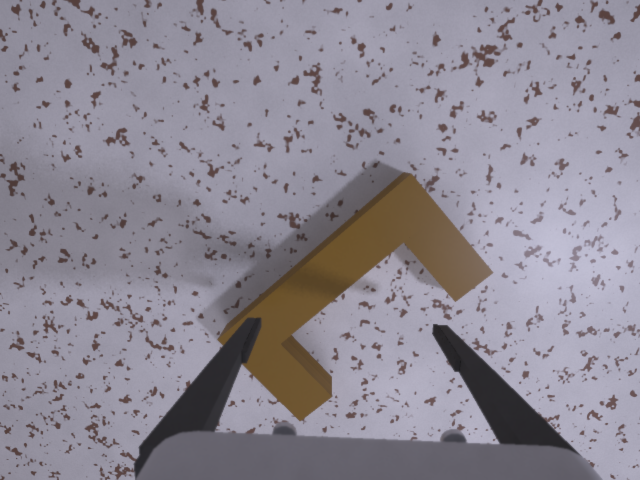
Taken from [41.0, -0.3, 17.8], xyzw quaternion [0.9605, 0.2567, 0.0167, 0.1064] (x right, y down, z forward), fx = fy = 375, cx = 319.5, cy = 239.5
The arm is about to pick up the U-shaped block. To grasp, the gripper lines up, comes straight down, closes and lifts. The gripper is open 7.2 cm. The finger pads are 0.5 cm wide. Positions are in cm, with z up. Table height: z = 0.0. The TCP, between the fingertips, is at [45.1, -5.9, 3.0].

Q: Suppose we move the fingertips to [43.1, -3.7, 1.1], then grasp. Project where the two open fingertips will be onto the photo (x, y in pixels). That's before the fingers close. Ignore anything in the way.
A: [252, 244] and [410, 250]

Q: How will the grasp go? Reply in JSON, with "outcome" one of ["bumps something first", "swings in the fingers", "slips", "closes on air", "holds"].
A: {"outcome": "bumps something first"}

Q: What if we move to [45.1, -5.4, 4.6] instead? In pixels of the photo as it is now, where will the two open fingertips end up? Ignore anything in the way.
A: [260, 329] and [451, 336]

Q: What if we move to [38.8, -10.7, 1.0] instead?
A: [106, 322] and [254, 328]

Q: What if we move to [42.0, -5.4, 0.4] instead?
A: [218, 260] and [368, 265]

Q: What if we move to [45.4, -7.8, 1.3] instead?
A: [253, 342] and [404, 347]

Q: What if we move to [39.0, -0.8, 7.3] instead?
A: [121, 133] and [387, 141]
